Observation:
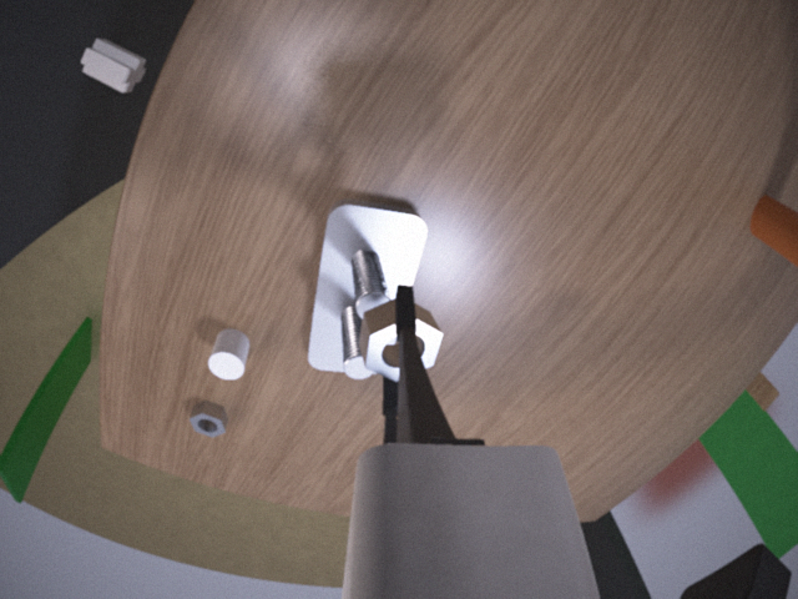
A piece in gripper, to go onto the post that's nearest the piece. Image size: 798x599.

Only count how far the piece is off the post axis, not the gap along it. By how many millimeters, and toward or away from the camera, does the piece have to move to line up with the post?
4.1 mm away from the camera.
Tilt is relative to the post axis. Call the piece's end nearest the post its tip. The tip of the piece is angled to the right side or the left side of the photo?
It is angled to the left side.
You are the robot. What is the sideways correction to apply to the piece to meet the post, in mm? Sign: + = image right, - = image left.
-7.7 mm
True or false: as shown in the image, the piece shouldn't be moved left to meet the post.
False
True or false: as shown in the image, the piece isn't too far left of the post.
True
